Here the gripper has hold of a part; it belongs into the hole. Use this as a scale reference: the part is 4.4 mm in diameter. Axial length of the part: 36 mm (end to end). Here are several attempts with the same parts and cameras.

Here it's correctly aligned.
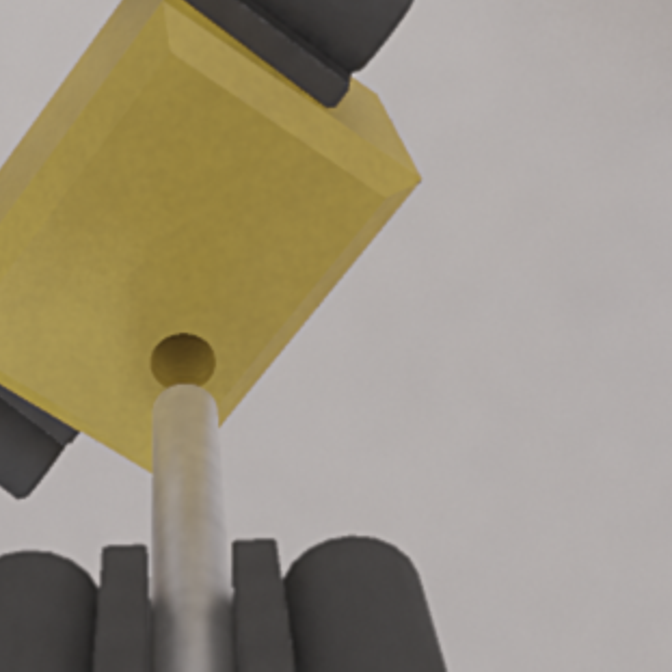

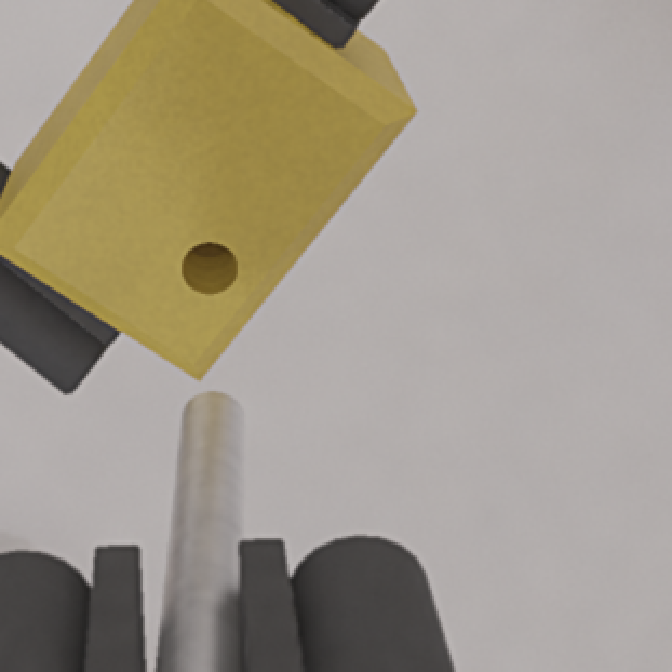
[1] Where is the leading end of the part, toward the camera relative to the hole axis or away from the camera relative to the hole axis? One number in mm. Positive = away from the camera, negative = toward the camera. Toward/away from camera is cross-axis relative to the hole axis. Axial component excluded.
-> 1.1
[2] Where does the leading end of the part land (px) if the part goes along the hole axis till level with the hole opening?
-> [210, 280]
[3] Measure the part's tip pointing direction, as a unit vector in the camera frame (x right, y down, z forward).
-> [0.04, -0.25, 0.97]

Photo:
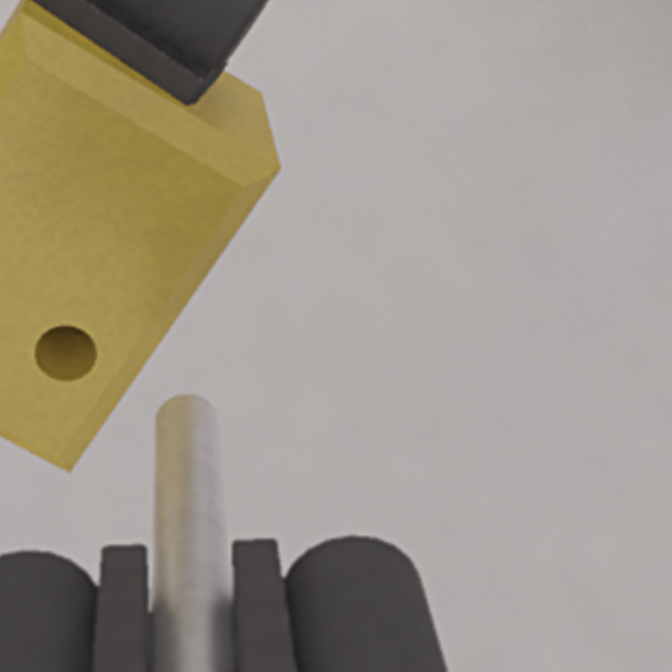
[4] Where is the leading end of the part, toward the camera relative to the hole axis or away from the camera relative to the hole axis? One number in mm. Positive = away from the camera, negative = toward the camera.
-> -1.6
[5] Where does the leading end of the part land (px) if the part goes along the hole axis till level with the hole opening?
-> [183, 340]
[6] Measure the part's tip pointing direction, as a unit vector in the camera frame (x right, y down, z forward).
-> [-0.03, -0.24, 0.97]

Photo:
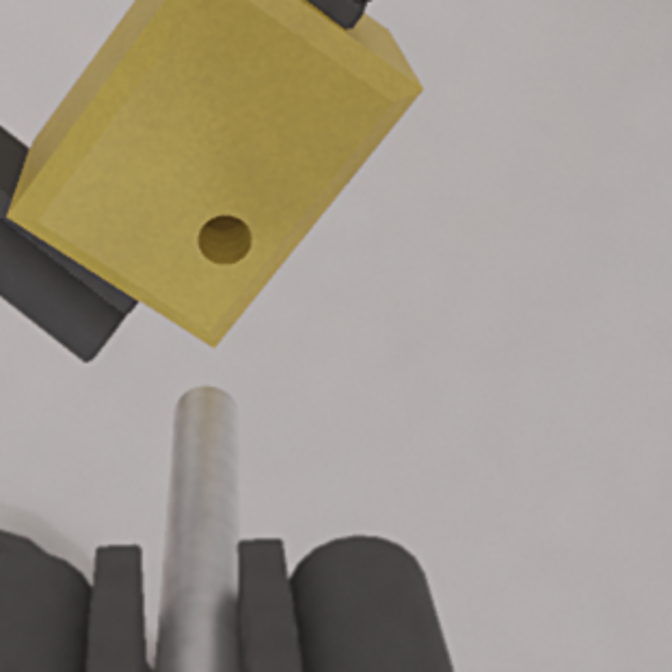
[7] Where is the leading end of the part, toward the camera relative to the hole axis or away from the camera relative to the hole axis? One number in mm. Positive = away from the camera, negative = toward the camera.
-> 0.5
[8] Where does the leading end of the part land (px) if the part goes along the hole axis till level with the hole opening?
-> [201, 246]
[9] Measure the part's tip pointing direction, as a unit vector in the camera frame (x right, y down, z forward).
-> [0.02, -0.27, 0.96]

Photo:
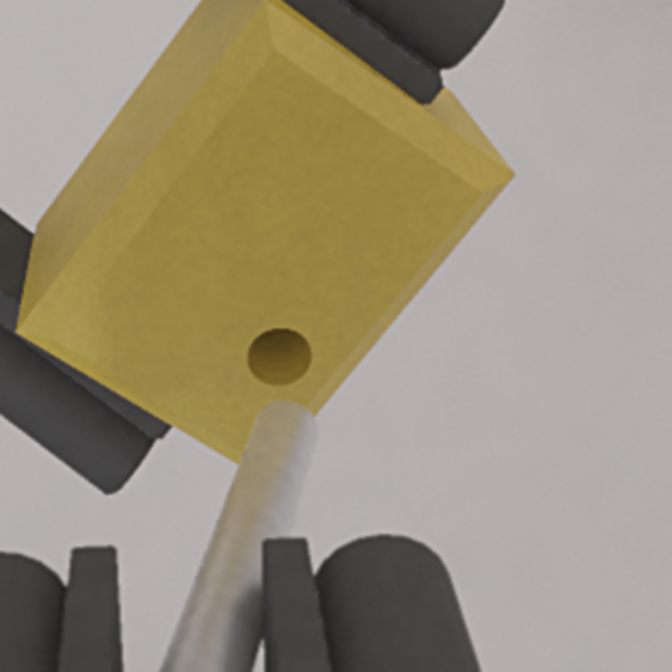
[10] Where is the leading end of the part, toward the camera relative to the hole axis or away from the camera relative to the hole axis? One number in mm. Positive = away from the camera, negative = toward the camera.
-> 0.9
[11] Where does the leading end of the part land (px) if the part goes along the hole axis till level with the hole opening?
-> [274, 369]
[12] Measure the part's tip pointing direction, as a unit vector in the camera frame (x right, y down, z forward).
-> [0.23, -0.21, 0.95]

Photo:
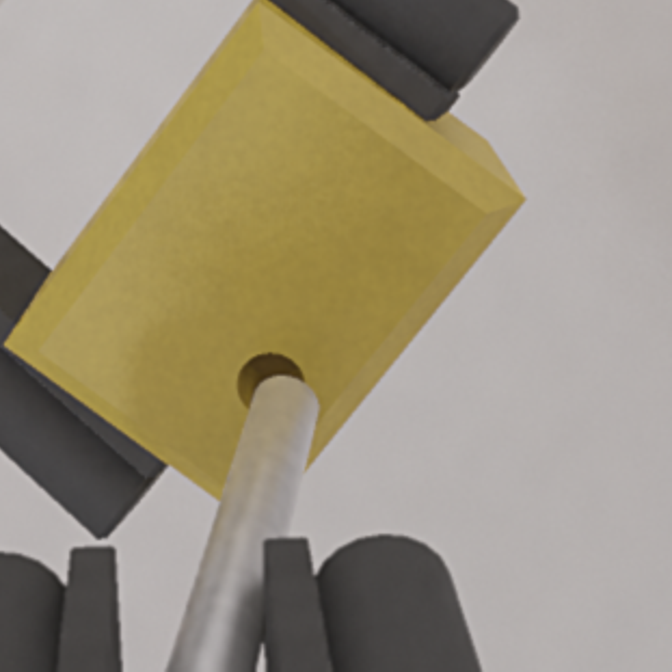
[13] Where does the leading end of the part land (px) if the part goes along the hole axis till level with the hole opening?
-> [286, 386]
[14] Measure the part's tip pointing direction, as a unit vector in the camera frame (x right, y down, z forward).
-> [0.23, -0.32, 0.92]

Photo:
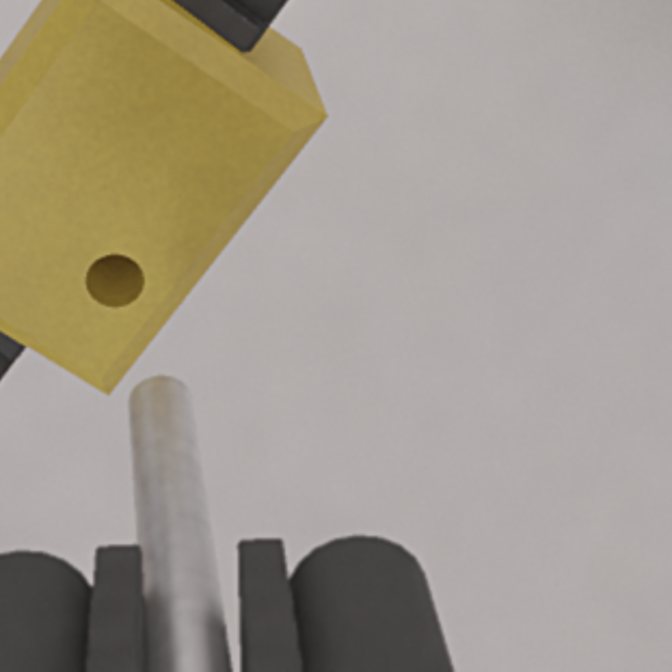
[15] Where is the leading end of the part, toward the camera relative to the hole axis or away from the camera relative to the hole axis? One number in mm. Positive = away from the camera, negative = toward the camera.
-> -0.3
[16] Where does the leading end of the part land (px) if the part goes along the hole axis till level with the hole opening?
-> [159, 278]
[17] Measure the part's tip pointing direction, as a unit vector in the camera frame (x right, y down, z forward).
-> [-0.10, -0.33, 0.94]

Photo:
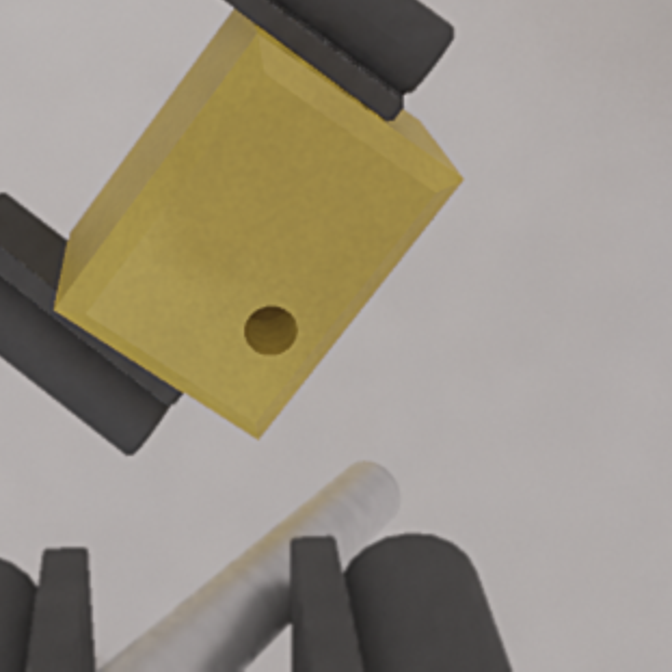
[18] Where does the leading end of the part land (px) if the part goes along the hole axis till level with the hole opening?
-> [318, 319]
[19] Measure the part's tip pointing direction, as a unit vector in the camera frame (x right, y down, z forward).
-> [0.45, 0.02, 0.89]
